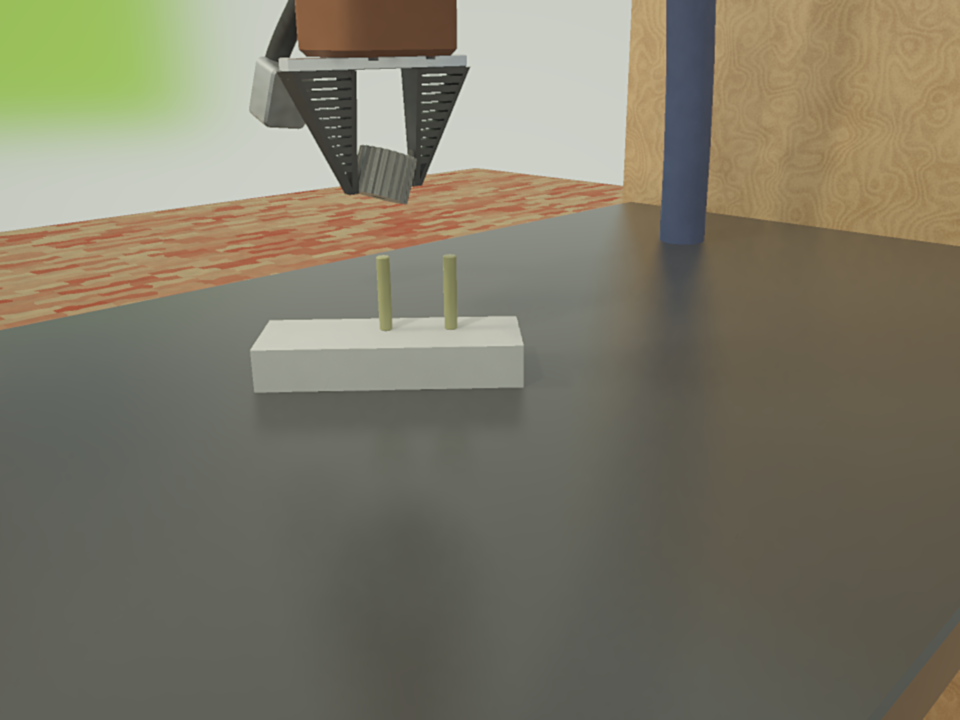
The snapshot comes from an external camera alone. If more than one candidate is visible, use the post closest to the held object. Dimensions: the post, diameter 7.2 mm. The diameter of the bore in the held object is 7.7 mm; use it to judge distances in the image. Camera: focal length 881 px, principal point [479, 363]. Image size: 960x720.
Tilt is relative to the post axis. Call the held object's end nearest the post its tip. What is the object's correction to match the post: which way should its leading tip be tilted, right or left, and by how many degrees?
Right, 15.1 degrees

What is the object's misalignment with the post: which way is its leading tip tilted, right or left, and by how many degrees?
Left, 15.1 degrees

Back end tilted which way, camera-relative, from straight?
Away from the camera.
